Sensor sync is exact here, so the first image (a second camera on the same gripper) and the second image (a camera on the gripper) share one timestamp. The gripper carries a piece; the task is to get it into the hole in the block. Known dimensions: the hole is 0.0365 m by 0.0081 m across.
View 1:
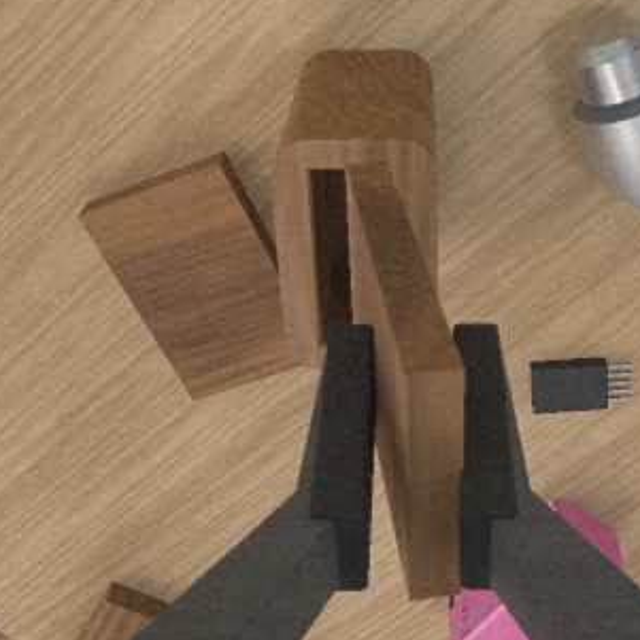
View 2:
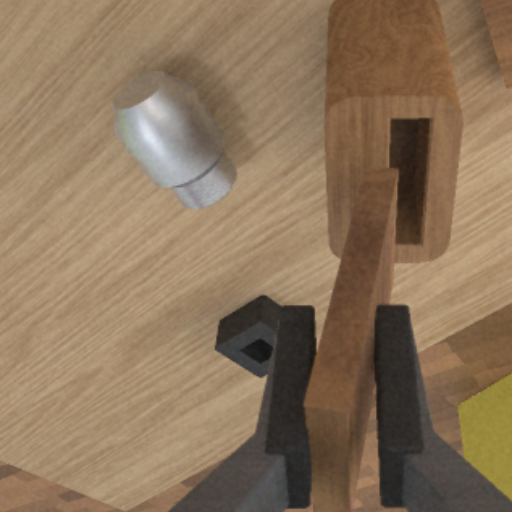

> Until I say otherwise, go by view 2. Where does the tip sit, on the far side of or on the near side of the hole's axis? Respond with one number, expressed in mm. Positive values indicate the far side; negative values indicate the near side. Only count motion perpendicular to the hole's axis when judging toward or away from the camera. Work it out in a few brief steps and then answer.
View 2: tip at [380, 228], hole at [406, 187]
View 1: tip at [369, 255], hole at [338, 262]
Let g be the gap along the axis, d the offset away from view 2's camera, and s the offset to the right in view 2
s ≈ -6.5 mm
In view 2 it looks 8.3 mm out along the axis: 0.66 g + 0.75 d + 0.02 s = 8.3
In view 1 it looks -1.8 mm out along the axis: 0.53 g - 0.82 d + 0.21 s = -1.8
Solving: g = 7.0 mm, d = 5.1 mm
Answer: 5.1
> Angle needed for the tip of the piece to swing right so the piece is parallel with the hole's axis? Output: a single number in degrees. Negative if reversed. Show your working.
Tip at [380, 228]
50 mm back along its center line: [336, 435]
If it were straight, that would be at [391, 438]
The difference has a component of 54.9 px left
At about 5.99 px/mm, that's 54.9 / 5.99 = 9.2 mm
Its back end leans asin(9.2 / 50) = 11° that way, so its tip points right
Answer: -11
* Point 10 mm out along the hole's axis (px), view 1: [334, 293]
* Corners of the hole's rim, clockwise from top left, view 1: [309, 170], [357, 170], [365, 345], [321, 345]
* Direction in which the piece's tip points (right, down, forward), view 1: [-0.18, -0.42, 0.89]
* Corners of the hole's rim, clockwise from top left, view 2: [390, 120], [430, 119], [420, 246], [386, 246]
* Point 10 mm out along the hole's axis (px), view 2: [409, 218]
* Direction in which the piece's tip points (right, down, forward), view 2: [0.18, -0.65, 0.74]
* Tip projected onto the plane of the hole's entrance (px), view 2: [379, 206]
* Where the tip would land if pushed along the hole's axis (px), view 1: [371, 234]
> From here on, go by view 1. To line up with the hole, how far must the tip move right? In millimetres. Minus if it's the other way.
-5.2
